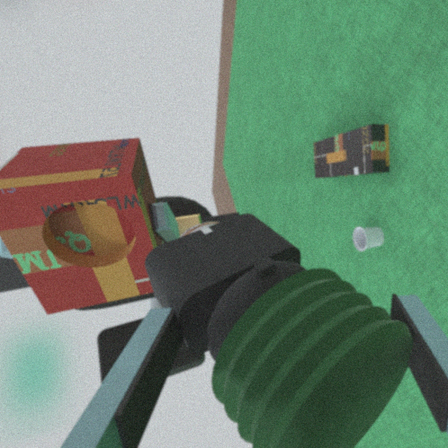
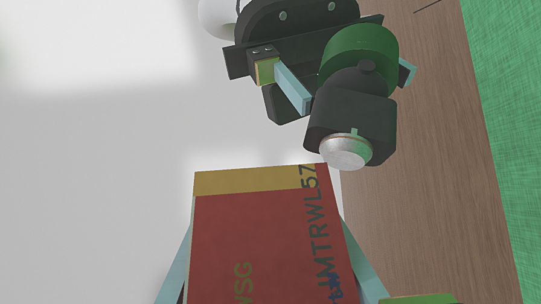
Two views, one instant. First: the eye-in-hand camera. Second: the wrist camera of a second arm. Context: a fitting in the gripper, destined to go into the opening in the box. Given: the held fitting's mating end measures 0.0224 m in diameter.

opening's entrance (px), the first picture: x=91, y=236
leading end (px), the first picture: x=199, y=246
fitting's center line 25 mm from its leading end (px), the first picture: x=238, y=287
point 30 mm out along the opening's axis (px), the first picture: x=69, y=298
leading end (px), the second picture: x=343, y=161
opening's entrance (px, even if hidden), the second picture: x=270, y=196
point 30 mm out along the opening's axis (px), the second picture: x=264, y=136
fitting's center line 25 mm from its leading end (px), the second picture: x=349, y=116
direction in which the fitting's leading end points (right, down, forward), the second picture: [-0.28, 0.85, -0.45]
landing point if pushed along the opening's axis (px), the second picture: x=350, y=187
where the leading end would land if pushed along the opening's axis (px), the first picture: x=197, y=227
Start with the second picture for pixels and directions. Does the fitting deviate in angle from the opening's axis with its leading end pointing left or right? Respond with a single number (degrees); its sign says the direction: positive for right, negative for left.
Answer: -21
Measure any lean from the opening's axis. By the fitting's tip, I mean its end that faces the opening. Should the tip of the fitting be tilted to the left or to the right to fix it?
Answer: The tip should be tilted to the right.
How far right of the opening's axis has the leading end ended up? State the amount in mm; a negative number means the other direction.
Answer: +32.8
